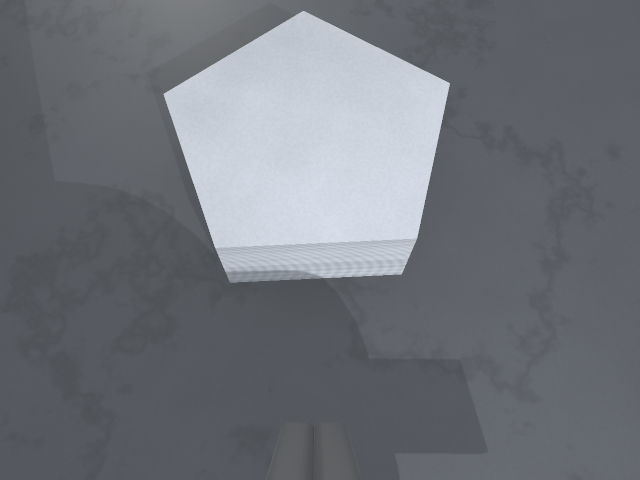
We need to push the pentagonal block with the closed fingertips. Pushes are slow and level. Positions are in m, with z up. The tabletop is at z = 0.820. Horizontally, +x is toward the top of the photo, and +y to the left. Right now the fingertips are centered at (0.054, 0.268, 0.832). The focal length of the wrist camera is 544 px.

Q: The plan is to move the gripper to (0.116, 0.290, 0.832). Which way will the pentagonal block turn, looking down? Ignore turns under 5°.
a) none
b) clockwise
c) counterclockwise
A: b
